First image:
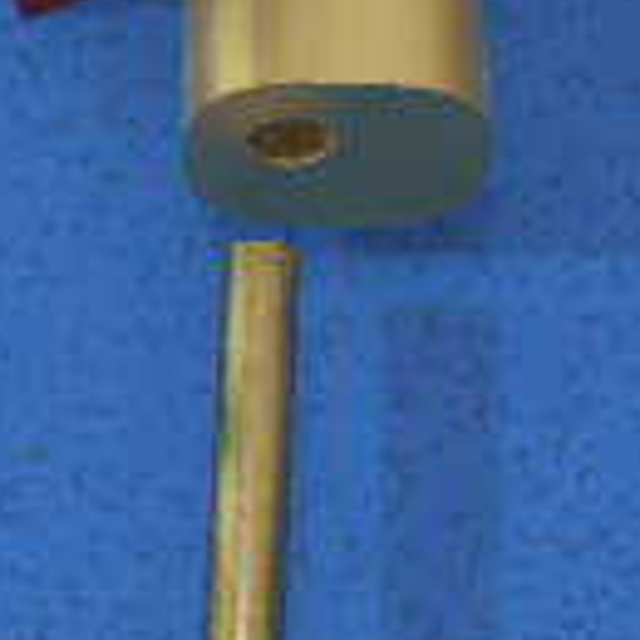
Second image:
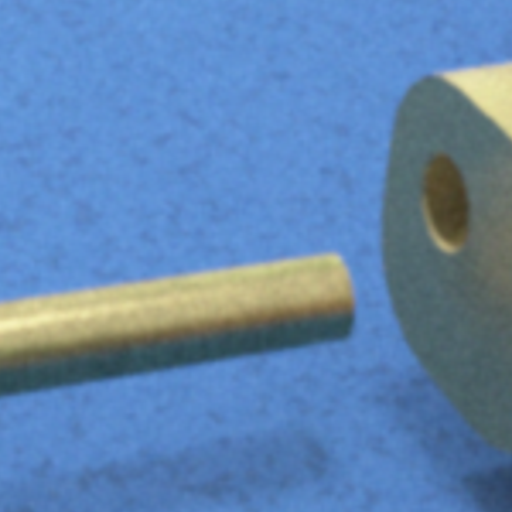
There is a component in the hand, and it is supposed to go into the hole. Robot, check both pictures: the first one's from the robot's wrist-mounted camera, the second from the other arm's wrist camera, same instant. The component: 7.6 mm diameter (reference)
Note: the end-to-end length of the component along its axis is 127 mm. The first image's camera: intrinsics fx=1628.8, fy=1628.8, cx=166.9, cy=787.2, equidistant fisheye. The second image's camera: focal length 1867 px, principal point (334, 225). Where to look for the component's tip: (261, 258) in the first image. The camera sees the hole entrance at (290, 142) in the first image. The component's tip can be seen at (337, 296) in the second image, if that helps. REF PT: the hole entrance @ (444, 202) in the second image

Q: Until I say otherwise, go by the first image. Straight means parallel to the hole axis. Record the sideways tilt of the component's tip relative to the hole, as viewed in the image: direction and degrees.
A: Right, 2°
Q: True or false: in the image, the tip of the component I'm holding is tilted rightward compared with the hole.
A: True
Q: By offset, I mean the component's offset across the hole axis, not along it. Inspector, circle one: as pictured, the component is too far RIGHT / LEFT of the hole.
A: Left
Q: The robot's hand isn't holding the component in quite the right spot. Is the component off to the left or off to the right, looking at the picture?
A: It's off to the left.
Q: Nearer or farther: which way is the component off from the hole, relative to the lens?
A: Farther
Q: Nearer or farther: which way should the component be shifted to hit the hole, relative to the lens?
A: Nearer
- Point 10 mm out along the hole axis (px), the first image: (291, 233)
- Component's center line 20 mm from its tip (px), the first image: (252, 445)
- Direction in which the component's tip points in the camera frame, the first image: [0.06, -0.99, 0.15]
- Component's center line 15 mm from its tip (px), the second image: (169, 323)
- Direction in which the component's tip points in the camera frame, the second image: [0.92, -0.13, 0.38]
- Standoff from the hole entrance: 8 mm
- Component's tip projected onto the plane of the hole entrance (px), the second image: (417, 280)
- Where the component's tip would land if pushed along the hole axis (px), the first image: (261, 190)
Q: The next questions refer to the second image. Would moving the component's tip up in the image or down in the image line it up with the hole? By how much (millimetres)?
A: 6 mm up
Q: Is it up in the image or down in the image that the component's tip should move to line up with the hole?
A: Up
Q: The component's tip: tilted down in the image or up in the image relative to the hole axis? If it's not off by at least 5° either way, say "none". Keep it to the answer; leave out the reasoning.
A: none
